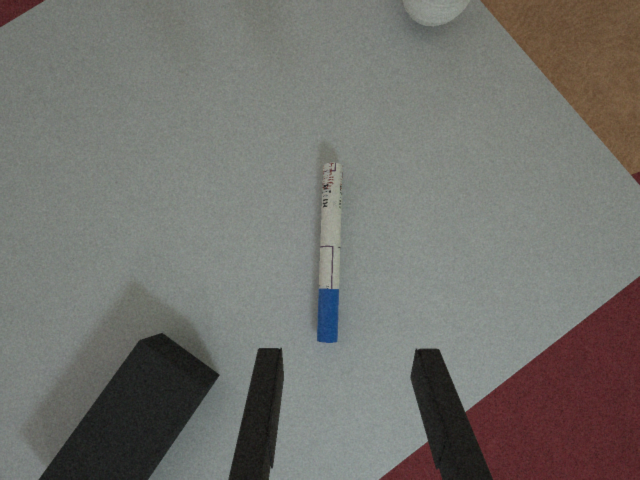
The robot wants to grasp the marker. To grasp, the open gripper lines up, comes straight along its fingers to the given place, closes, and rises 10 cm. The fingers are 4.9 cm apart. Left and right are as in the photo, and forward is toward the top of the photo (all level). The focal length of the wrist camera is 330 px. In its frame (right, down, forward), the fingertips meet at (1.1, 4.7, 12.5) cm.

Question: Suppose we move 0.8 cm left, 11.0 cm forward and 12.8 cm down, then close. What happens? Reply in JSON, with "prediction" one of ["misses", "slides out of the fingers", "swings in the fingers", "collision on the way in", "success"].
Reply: {"prediction": "success"}

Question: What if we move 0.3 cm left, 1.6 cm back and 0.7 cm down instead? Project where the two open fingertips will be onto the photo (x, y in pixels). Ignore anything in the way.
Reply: (276, 400) and (400, 401)
